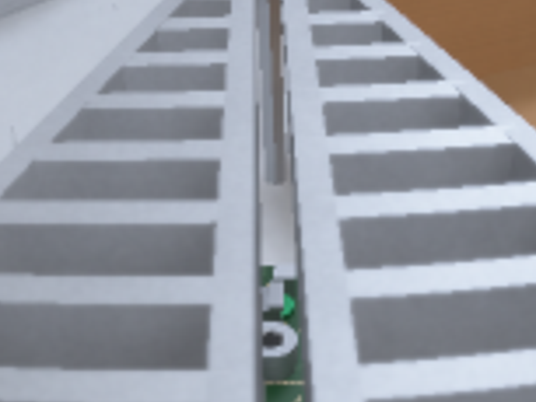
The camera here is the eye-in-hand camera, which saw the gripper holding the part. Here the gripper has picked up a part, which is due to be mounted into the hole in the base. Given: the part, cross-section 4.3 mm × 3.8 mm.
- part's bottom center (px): [275, 179]
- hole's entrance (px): [270, 339]
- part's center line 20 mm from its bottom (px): [271, 84]
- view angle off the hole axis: 48 degrees
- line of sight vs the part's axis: 54 degrees
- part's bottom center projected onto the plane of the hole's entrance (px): [275, 256]
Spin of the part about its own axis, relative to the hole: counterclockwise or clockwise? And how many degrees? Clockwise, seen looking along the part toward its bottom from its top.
Unclear from this view: somewhere between 19 degrees clockwise and 30 degrees counterclockwise. A closer look or another angle would help.
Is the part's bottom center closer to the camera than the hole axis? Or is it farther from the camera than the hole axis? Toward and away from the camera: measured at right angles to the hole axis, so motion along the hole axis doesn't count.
farther
